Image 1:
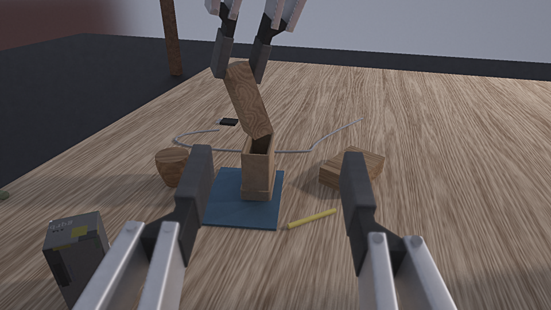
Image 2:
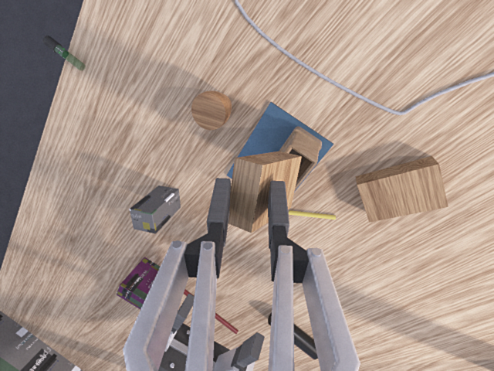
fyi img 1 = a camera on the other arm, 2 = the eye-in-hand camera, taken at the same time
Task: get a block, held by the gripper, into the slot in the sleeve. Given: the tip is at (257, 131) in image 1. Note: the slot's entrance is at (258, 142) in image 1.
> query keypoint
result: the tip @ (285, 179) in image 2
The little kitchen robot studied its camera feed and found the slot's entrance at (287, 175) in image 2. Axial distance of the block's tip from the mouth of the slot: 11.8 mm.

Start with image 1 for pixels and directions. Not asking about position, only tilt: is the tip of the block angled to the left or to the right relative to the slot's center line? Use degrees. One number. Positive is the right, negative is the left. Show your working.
Tip at (257, 131)
50 mm back along its center line: (239, 84)
If it were straight, that would be at (257, 83)
The difference has a component of 17.6 px to the left
At about 1.06 px/mm, that's 17.6 / 1.06 = 16.6 mm
Its tail end leans asin(16.6 / 50) = 19° that way, so its tip points to the right
Final answer: 19
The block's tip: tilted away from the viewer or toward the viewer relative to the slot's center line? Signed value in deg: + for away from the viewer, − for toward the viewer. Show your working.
If it were straight, the block would be seen about 65° from end-on
It's seen about 74° from end-on
Its tail end leans 74 - 65 = 9° away from the viewer, so its tip points toward the viewer
Final answer: -9
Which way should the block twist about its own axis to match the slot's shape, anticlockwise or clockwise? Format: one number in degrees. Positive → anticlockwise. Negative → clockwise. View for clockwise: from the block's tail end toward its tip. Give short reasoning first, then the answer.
Across its tip, its midline runs from (248, 135) to (266, 127)
Matched to the slot, that would run from (248, 133) to (267, 128)
So it's rolled about 26° anticlockwise
Final answer: -26
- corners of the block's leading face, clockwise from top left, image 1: (243, 130), (260, 123), (273, 131), (254, 140)
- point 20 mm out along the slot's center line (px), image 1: (258, 124)
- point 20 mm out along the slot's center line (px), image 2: (283, 185)
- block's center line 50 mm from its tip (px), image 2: (257, 190)
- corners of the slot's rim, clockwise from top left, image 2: (291, 149), (312, 162), (282, 199), (264, 187)
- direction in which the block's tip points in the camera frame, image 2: [0.51, -0.17, 0.84]
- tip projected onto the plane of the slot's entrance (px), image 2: (287, 174)
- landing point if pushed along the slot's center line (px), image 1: (258, 141)
